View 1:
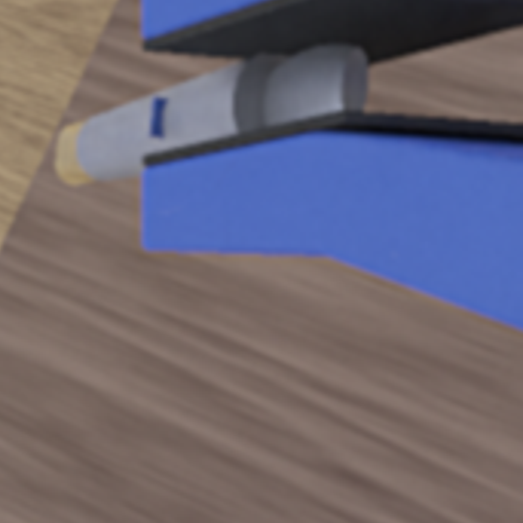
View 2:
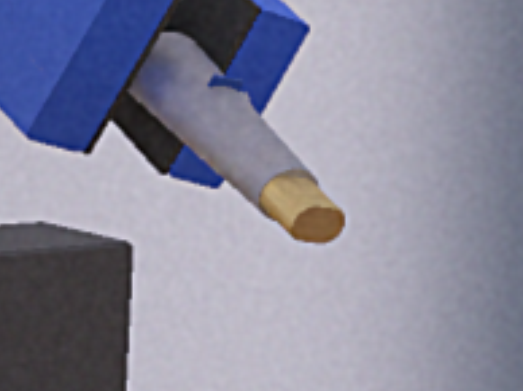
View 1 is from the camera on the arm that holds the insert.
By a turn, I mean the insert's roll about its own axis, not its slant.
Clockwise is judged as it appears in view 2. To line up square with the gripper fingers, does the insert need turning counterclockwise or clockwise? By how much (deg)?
Clockwise, 6 degrees

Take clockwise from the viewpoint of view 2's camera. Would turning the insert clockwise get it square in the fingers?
Yes

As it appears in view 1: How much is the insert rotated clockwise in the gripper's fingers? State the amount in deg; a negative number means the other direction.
6

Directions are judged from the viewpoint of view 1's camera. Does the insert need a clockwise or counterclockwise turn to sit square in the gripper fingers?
Counterclockwise
